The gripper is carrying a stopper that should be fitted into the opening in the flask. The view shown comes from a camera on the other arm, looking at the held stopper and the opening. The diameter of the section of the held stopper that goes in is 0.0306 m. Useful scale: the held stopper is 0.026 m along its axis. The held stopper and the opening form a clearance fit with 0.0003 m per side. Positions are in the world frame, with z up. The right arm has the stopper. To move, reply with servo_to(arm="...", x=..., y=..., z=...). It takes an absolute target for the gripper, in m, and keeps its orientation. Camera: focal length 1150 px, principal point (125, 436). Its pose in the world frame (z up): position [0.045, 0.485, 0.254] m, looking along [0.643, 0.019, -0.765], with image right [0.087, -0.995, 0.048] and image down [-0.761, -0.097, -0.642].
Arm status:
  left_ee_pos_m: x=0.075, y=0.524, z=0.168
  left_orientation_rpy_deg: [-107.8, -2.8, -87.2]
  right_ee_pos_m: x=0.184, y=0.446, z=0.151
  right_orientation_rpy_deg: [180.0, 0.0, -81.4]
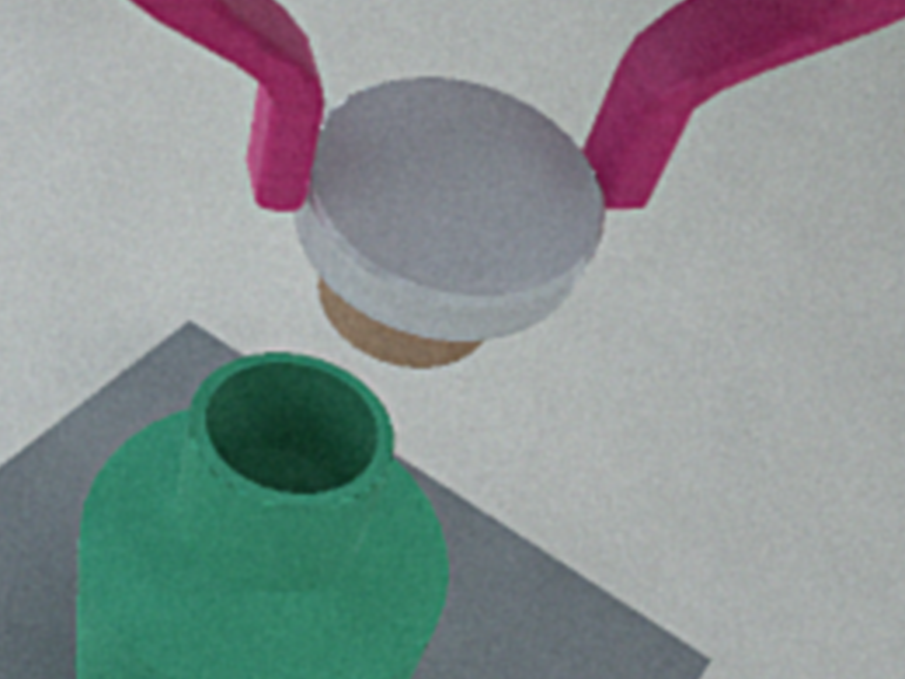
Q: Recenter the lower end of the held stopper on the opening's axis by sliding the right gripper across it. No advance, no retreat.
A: servo_to(arm="right", x=0.181, y=0.460, z=0.151)
